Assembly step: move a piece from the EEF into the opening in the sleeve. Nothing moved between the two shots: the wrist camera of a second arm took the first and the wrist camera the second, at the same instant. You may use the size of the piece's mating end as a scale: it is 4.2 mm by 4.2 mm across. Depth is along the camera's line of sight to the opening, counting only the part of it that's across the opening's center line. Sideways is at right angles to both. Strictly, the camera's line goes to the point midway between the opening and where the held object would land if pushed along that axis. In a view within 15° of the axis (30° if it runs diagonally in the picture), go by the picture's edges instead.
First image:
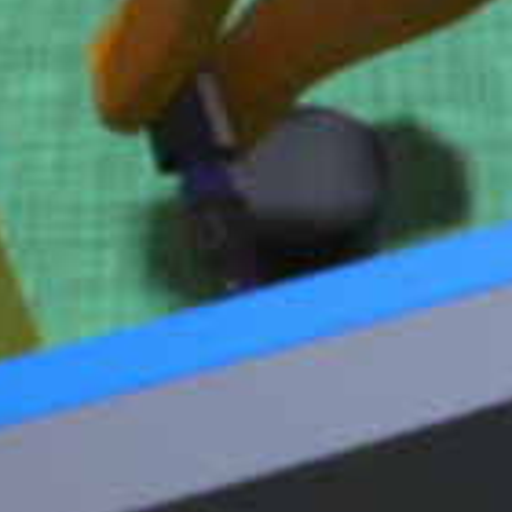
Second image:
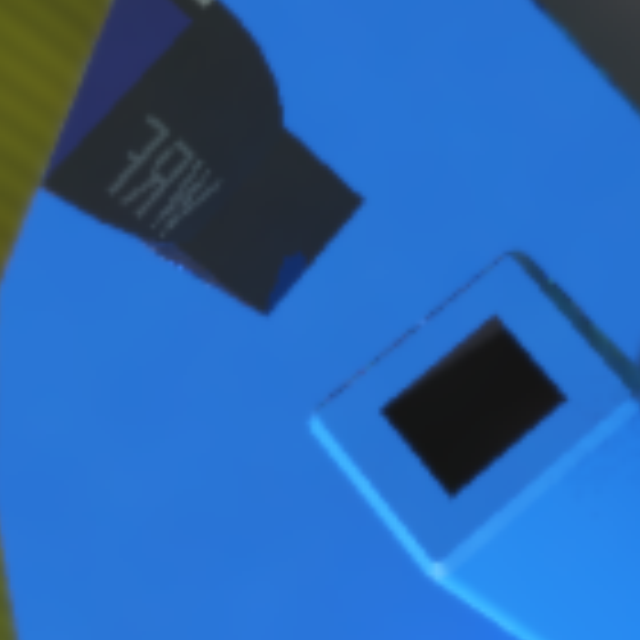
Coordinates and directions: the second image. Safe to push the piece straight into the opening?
Not yet. Twist the piece 16° clockwise, as seen from its tail end. Then push it straight in.
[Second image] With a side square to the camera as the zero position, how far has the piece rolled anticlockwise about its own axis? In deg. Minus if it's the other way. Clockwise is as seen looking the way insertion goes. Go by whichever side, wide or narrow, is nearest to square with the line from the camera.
8
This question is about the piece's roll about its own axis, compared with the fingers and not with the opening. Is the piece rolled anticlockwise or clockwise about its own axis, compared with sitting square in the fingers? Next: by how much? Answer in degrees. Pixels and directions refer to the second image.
Clockwise, 26°
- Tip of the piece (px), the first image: (242, 300)
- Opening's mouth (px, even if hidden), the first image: (284, 417)
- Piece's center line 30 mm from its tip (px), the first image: (183, 120)
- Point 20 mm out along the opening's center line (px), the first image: (236, 274)
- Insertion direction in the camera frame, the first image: [0.32, 0.75, -0.57]
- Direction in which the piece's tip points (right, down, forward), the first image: [0.32, 0.75, -0.57]
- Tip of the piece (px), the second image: (268, 232)
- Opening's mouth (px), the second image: (473, 404)
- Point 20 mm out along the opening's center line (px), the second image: (217, 187)
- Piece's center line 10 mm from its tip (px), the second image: (110, 98)
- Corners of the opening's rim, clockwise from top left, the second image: (378, 410), (495, 313), (568, 398), (451, 499)
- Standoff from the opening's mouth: 16.1 mm
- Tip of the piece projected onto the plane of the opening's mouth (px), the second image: (468, 401)
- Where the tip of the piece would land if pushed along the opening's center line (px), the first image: (282, 417)
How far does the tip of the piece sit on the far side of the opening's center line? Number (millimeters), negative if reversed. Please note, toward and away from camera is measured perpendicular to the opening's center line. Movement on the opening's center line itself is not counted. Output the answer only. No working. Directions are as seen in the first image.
-0.1
